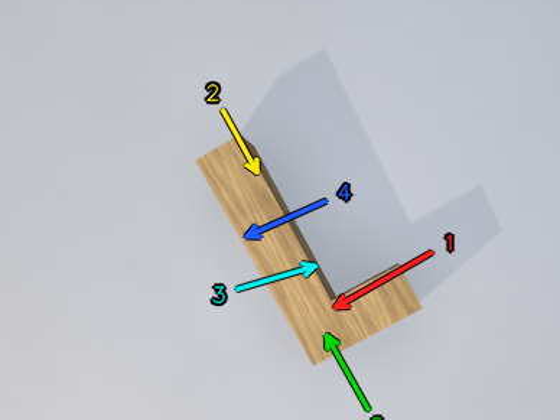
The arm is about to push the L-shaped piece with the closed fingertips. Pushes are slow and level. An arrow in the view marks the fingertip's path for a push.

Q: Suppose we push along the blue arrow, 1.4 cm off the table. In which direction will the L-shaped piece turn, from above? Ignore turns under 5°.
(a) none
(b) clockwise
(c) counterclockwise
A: c
